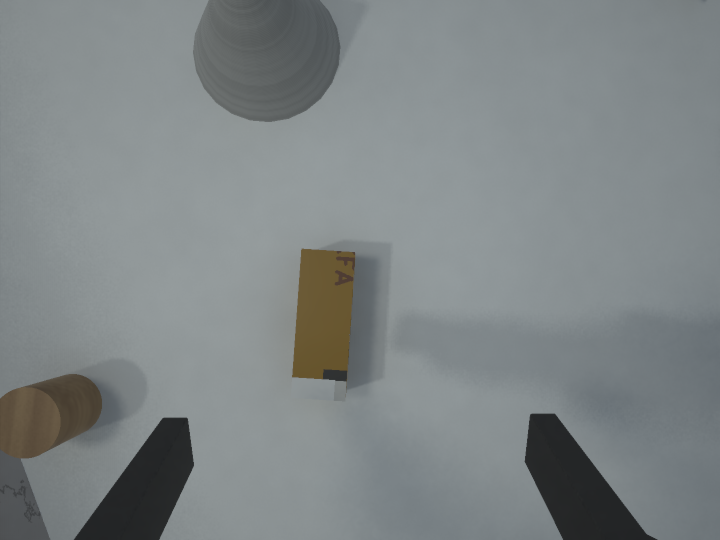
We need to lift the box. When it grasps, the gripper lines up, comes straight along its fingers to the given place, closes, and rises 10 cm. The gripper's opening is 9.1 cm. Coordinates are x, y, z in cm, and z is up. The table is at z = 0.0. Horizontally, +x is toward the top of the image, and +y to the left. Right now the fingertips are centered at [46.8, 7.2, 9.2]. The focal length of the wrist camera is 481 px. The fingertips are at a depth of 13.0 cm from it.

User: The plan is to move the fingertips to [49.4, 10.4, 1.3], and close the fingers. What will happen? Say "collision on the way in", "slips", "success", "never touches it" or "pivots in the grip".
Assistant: success

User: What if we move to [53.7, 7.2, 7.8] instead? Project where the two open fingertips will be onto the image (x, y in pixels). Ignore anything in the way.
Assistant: [210, 201] and [507, 198]

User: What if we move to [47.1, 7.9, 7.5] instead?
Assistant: [188, 416] and [484, 413]

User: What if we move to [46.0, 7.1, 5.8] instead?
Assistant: [228, 435] and [494, 432]

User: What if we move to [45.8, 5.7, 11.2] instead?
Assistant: [227, 517] and [623, 512]

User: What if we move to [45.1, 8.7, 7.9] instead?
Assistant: [153, 486] and [459, 482]

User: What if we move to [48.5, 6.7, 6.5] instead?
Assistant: [234, 366] and [510, 363]

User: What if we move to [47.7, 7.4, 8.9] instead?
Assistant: [186, 408] and [512, 404]

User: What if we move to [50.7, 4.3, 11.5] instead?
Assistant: [284, 301] and [683, 297]
